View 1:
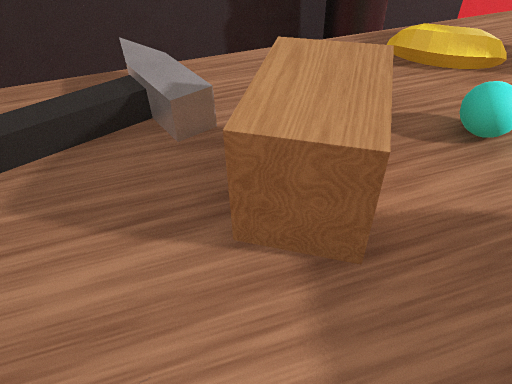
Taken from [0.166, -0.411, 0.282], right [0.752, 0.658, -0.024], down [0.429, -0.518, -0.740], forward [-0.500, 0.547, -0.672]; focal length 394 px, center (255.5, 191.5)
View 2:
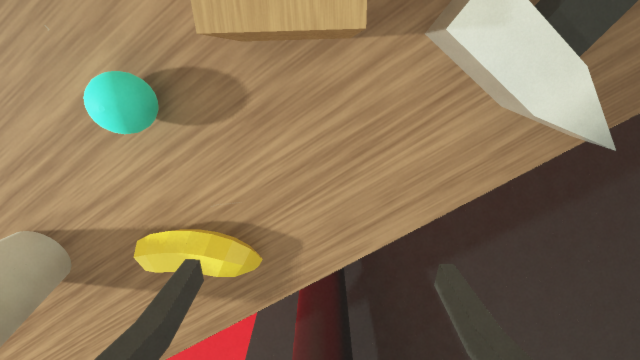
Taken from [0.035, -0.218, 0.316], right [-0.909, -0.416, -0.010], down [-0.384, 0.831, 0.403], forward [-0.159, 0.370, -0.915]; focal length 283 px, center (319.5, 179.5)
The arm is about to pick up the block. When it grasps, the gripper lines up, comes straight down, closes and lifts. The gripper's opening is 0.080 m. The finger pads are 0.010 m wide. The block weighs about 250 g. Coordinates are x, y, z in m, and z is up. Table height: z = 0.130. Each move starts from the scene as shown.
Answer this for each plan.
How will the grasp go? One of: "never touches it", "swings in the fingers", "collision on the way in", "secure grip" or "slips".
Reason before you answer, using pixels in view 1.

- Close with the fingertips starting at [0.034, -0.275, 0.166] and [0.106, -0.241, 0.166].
Open fingertips: [243, 118] and [393, 138]
Their height above the table: 0.036 m
Way in: clear.
The fingers overlap it by 0.030 m from their tips.
Width at the pads: 0.063 m
Once gripped, the pads press on it head-on.
Weight: about 250 g
Center of mass: [315, 139], 0.007 m horizontally from the middle of where it's gripped
The pads can hold that.
Answer: secure grip

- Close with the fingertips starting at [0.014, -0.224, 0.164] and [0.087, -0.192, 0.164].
Open fingertips: [273, 78] and [400, 94]
Their height above the table: 0.034 m
Way in: clear.
Between the pads: nothing. They close 0.005 m to the side of it.
Answer: never touches it

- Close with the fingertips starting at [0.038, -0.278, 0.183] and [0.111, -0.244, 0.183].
Open fingertips: [243, 94] and [406, 114]
Their height above the table: 0.053 m
Way in: clear.
The fingers overlap it by 0.013 m from their tips.
Width at the pads: 0.063 m
Once gripped, the pads press on it head-on.
Weight: about 250 g
Center of mass: [315, 139], 0.003 m horizontally from the middle of where it's gripped
The pads can hold that.
Answer: secure grip

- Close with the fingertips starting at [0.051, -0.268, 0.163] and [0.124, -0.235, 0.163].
Open fingertips: [275, 128] and [430, 150]
Their height above the table: 0.033 m
Way in: a finger hits the block at [273, 75].
Answer: collision on the way in

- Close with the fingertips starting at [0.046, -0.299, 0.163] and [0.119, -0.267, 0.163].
Open fingertips: [229, 150] and [391, 178]
Their height above the table: 0.033 m
Way in: clear.
The fingers overlap it by 0.033 m from their tips.
Width at the pads: 0.063 m
Once gripped, the pads press on it head-on.
Weight: about 250 g
Center of mass: [315, 139], 0.021 m horizontally from the middle of where it's gripped
The pads can hold that.
Answer: secure grip

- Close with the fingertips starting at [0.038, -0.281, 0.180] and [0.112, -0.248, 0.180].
Open fingertips: [241, 101] and [402, 123]
Their height above the table: 0.050 m
Way in: clear.
The fingers overlap it by 0.016 m from their tips.
Width at the pads: 0.063 m
Once gripped, the pads press on it head-on.
Weight: about 250 g
Center of mass: [315, 139], 0.002 m horizontally from the middle of where it's gripped
The pads can hold that.
Answer: secure grip
